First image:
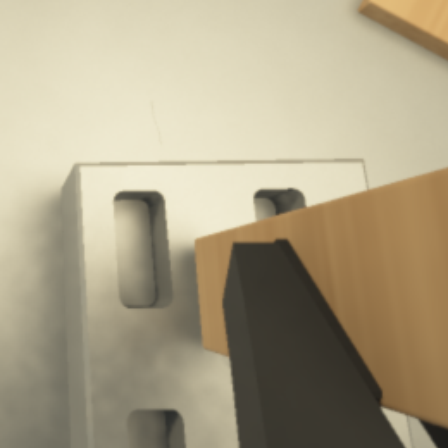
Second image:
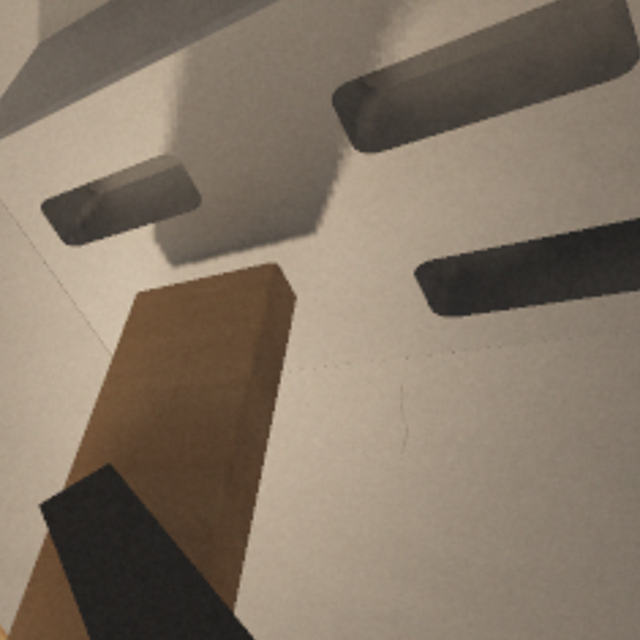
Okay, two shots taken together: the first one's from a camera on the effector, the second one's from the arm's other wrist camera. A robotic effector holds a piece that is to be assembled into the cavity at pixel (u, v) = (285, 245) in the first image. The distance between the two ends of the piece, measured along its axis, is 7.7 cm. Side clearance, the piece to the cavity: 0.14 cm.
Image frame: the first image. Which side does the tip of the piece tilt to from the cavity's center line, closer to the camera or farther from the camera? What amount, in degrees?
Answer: 1 degree farther
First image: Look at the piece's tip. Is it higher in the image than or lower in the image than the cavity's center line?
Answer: lower
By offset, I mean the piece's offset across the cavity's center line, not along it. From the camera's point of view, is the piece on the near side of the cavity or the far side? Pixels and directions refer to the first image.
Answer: The near side.
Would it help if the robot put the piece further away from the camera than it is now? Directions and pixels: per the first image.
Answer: Yes
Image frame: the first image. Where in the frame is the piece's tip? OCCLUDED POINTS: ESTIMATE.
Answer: (218, 292)
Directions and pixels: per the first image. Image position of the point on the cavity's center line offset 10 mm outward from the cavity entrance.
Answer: (308, 242)
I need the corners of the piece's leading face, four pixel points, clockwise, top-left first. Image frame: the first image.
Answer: (196, 240), (231, 240), (241, 347), (204, 347)
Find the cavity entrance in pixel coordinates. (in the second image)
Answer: (115, 204)
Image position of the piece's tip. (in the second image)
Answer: (211, 294)
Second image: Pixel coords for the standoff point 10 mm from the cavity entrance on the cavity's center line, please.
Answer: (96, 246)
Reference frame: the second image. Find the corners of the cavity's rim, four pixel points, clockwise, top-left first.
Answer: (35, 203), (173, 149), (207, 206), (67, 250)
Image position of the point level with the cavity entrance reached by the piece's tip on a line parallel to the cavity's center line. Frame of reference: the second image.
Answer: (220, 266)
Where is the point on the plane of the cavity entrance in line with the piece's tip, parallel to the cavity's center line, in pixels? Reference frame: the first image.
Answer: (208, 292)
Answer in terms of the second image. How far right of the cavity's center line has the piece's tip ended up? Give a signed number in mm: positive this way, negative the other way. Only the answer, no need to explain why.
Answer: 16.4
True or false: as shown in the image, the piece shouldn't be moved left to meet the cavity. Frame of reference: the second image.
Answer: False
